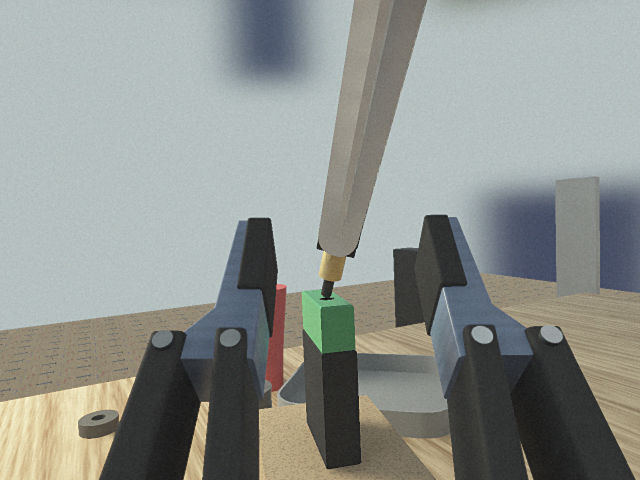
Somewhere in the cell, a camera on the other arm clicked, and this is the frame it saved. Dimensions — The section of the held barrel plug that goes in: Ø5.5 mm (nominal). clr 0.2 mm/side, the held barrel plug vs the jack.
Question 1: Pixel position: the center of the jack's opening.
(327, 298)

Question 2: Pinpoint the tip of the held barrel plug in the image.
(325, 295)

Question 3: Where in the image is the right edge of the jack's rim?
(332, 298)

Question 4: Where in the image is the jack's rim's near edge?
(327, 299)

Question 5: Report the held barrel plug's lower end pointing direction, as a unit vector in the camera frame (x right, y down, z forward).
[-0.19, 0.93, 0.33]

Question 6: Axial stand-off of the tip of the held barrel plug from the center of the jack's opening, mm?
3.5 mm

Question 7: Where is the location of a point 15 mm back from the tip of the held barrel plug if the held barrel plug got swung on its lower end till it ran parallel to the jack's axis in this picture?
(324, 266)

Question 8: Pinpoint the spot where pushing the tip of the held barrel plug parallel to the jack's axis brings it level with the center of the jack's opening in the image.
(326, 302)

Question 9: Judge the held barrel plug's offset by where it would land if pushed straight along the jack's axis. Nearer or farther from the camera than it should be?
nearer

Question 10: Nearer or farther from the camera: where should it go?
farther

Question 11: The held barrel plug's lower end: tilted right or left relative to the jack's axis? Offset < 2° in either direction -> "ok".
left

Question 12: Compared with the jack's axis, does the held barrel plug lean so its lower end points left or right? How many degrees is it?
13° left

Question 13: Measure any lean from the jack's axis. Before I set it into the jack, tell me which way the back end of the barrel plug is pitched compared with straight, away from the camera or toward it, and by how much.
Toward the camera by 16°

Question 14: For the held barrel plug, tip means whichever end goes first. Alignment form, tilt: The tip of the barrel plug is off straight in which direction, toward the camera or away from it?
The tip is off straight by 16° away from the camera.

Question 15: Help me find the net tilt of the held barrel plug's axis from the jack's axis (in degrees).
21
